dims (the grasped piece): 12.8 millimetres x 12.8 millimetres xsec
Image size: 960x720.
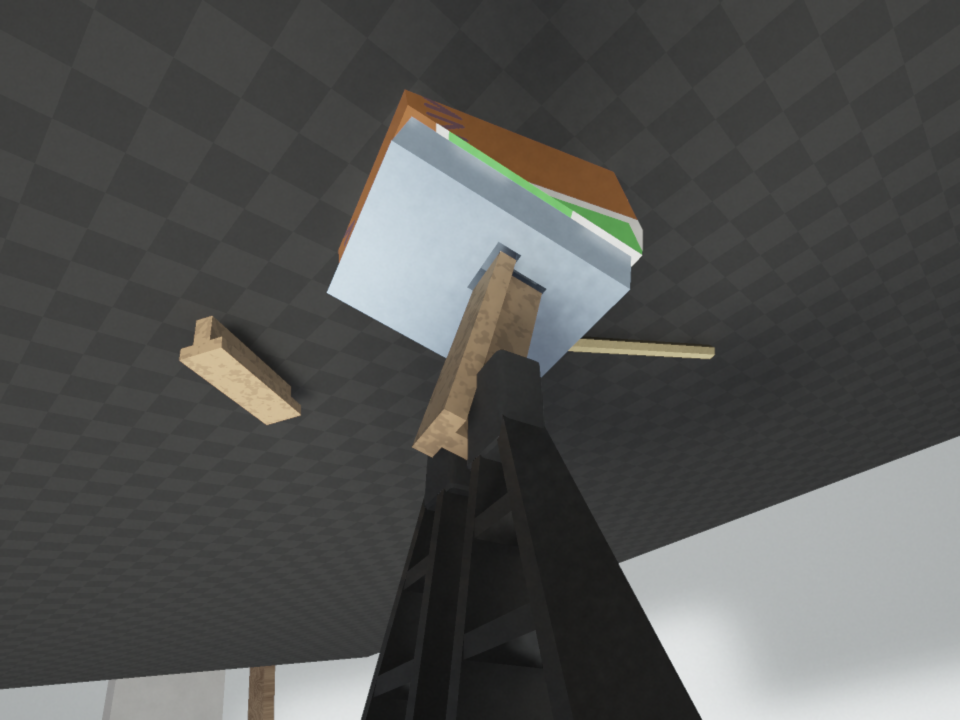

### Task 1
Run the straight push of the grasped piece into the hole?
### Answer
Yes. It's lined up and straight, so guide it straight in.
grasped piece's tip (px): (511, 286)
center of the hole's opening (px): (510, 282)
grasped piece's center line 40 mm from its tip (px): (468, 427)
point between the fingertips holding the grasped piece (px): (479, 398)
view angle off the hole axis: 37°
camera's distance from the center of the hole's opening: 12.1 cm
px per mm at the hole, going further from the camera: 3.7
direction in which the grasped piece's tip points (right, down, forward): [0.22, -0.68, 0.70]
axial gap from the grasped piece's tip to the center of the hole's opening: 1.2 mm
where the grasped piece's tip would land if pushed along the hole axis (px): (512, 283)
